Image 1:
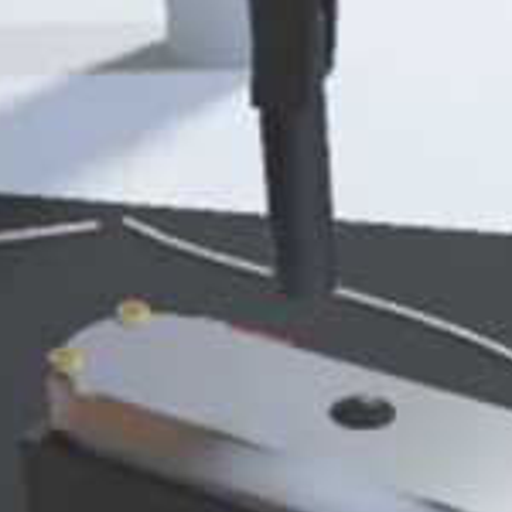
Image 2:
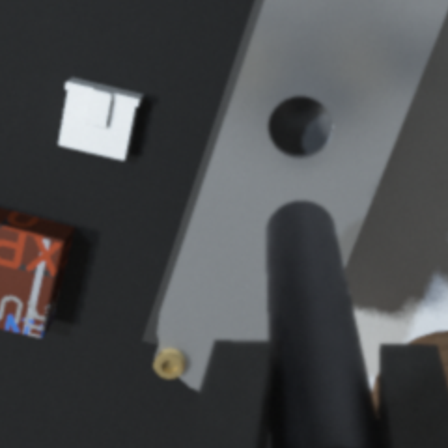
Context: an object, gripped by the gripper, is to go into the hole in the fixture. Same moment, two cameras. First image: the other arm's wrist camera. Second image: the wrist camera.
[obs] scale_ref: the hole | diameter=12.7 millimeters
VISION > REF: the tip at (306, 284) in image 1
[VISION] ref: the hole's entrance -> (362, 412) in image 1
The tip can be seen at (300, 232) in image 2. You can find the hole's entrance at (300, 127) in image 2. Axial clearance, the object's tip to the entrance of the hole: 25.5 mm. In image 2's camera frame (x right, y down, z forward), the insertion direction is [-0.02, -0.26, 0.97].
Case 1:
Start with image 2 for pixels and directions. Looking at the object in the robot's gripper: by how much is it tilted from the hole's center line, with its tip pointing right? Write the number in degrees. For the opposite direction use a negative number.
-3

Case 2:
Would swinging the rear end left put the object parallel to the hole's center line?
Yes

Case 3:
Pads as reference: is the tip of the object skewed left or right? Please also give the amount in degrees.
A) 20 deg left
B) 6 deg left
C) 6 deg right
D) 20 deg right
B

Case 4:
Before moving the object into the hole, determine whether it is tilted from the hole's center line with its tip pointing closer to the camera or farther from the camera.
Closer

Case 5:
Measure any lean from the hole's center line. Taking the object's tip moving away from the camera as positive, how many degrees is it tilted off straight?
-3°

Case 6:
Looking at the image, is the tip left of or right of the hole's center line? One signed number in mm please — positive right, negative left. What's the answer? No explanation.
0

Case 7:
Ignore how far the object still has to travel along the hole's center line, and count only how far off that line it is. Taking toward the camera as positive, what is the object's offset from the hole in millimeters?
-11 mm

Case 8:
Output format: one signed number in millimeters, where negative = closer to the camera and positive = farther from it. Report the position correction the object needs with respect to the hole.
-11
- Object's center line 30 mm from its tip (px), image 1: (293, 125)
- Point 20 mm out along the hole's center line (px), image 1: (364, 316)
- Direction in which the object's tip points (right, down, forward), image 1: [0.05, 0.81, 0.58]
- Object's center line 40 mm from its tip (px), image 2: (321, 400)
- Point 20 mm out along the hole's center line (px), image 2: (300, 160)
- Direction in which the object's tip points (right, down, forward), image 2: [-0.08, -0.32, 0.95]
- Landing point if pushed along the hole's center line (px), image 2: (301, 178)
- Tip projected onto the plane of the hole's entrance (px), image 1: (305, 407)

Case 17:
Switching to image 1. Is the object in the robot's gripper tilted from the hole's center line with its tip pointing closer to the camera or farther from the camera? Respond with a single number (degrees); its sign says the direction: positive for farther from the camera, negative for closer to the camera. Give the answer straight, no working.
3

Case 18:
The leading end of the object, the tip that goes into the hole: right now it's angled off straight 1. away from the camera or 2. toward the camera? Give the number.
1
